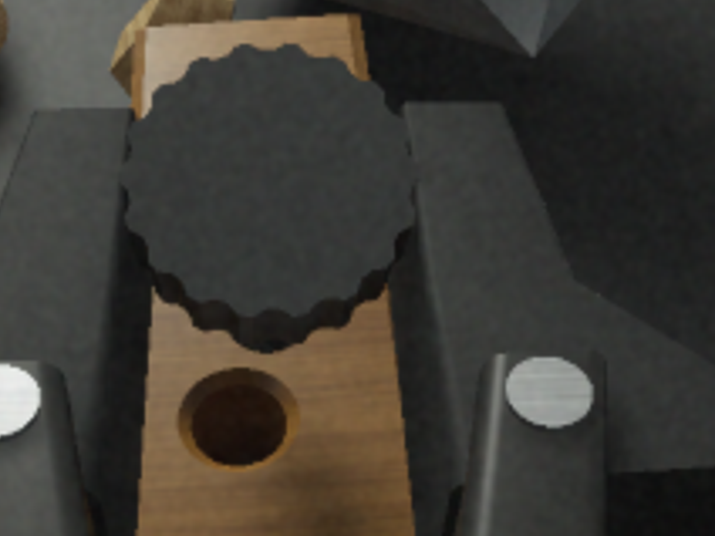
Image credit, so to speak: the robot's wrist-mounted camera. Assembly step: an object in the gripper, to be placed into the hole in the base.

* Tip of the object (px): [266, 311]
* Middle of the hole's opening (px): [238, 418]
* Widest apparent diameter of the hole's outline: 97 px
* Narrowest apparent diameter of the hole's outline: 82 px
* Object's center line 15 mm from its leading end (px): [267, 250]
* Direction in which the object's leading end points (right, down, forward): [-0.04, 0.39, 0.92]
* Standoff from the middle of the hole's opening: 8.5 mm
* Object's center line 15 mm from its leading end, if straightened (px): [257, 194]
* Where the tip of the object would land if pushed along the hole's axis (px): [270, 366]

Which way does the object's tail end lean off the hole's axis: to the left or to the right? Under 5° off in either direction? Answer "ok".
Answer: ok

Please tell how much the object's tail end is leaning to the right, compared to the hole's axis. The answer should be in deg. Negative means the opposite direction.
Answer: +1

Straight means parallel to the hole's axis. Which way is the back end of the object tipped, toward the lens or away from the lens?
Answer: Toward the lens

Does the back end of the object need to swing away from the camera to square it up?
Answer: Yes

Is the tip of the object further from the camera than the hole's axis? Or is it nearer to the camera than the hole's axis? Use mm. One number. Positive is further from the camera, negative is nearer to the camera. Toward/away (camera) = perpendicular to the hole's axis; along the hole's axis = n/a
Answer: +5.2

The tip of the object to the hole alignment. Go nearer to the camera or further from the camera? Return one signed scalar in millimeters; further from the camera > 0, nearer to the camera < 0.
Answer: -5.2
